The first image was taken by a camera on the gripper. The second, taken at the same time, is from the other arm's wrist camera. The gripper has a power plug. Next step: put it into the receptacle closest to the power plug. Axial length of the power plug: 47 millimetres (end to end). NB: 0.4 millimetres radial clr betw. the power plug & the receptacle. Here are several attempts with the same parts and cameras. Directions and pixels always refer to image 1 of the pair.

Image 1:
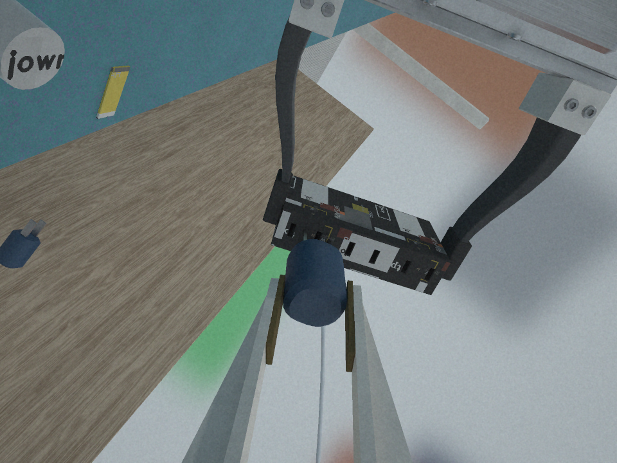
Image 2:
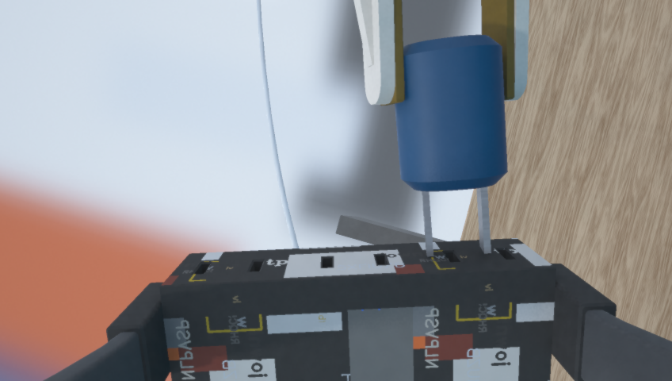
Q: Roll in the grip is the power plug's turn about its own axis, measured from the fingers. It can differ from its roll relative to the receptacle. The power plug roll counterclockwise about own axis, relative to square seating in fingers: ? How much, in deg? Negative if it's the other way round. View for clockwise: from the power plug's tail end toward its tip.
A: -24
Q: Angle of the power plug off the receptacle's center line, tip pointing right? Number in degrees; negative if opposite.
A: -2
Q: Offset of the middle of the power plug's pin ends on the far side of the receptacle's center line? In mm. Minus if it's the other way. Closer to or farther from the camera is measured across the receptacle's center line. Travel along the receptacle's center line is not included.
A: 1.5
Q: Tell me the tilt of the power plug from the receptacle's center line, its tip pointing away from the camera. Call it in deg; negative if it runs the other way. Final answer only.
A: -4
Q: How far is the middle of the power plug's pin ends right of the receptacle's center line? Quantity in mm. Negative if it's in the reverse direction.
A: 4.9

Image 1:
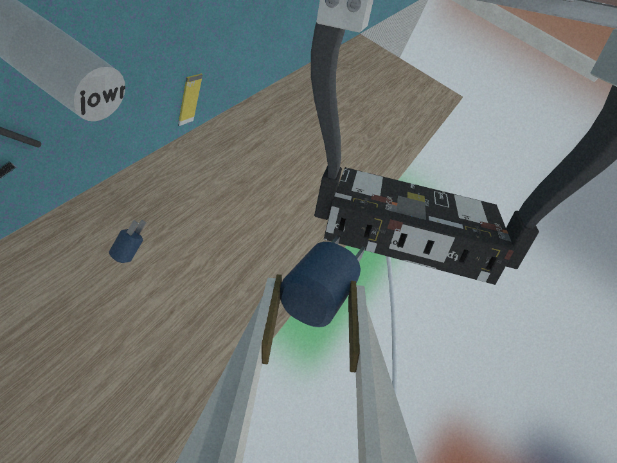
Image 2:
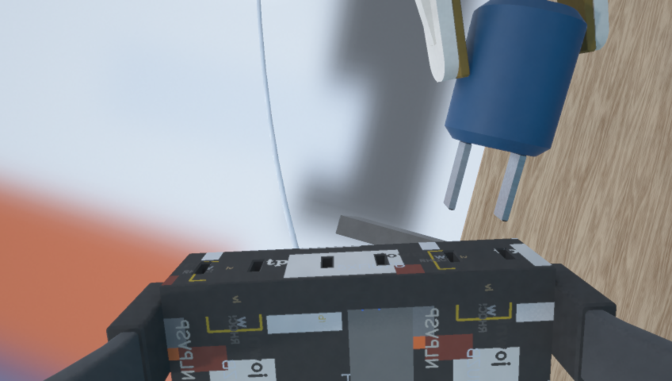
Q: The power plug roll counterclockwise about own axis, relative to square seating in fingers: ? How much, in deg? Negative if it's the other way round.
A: -10
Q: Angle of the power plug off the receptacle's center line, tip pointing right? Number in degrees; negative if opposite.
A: 14
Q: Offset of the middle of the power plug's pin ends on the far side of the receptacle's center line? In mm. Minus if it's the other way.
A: 4.7
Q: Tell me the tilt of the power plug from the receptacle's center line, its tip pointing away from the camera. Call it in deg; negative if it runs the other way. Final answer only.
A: 0
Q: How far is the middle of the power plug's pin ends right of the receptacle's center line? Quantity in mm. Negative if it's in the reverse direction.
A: -0.3

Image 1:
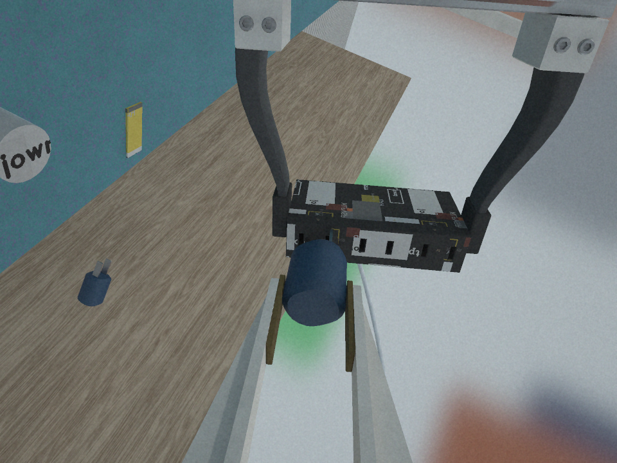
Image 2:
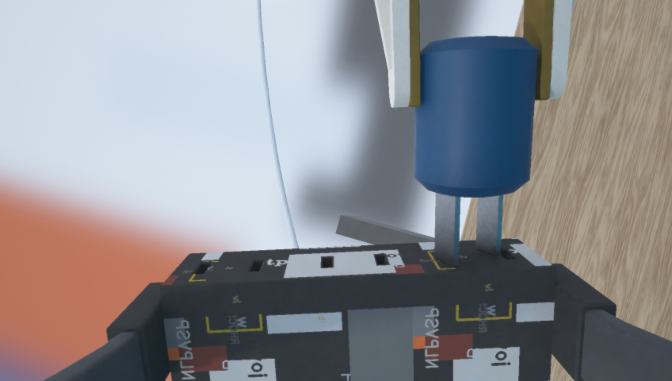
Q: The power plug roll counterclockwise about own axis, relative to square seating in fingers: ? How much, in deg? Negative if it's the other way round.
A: 28
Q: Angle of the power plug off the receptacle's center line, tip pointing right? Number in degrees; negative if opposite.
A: 1
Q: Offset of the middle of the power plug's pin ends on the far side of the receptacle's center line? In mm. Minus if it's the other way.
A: -2.4
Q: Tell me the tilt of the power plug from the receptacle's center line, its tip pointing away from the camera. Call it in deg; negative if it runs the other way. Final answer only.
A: 0
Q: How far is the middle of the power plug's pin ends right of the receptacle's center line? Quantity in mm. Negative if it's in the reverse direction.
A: 3.4

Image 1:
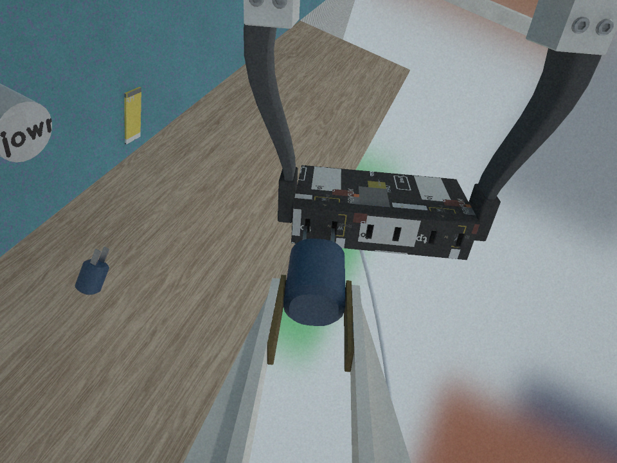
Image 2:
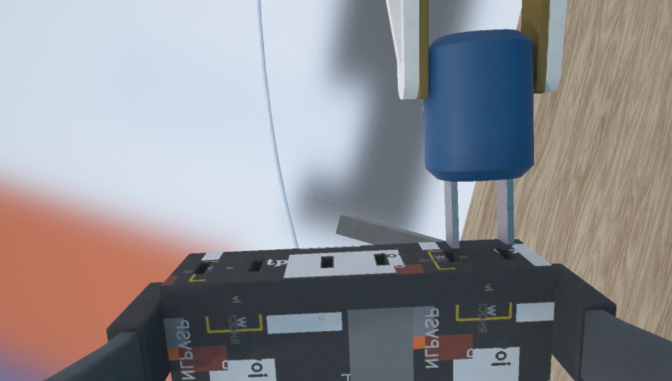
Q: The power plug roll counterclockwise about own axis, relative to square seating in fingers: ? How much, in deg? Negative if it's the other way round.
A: 0
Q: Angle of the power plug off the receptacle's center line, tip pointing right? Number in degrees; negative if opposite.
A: -1
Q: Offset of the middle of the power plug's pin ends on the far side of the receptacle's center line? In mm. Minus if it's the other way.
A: 1.6
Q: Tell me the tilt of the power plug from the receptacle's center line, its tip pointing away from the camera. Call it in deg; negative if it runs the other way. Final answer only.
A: -5
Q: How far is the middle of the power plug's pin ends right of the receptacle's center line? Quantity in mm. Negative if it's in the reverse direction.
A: -0.5
